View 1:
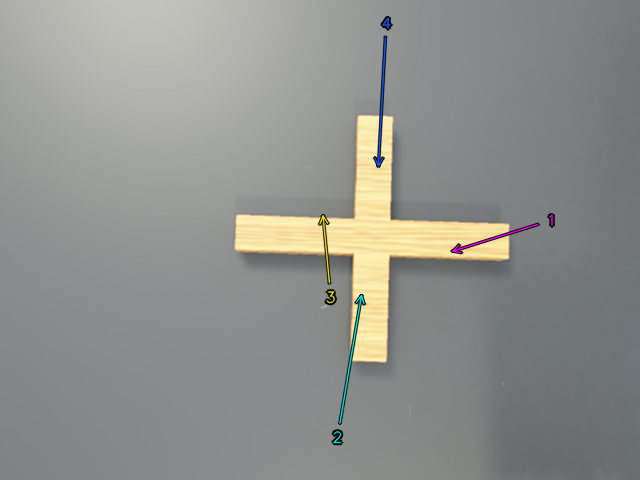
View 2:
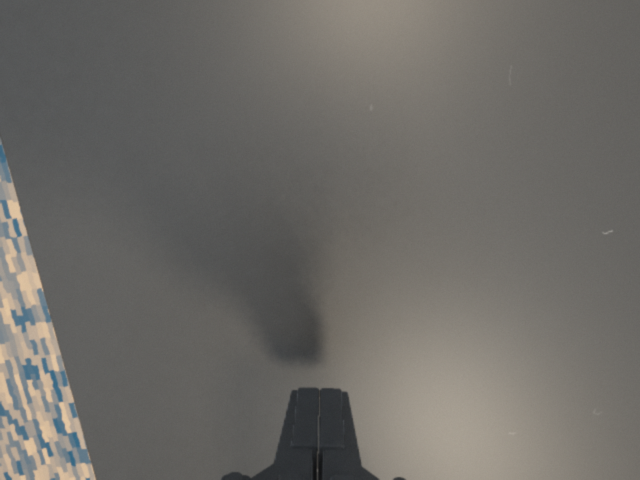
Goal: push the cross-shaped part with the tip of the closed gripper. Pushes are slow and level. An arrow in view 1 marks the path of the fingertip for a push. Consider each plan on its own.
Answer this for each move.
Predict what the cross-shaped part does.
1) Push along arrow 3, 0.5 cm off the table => It slides, and turns clockwise by about 20° (seen from above).
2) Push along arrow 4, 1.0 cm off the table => It slides along with almost no turn.
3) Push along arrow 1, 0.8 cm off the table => It slides, and turns clockwise by about 5° (seen from above).
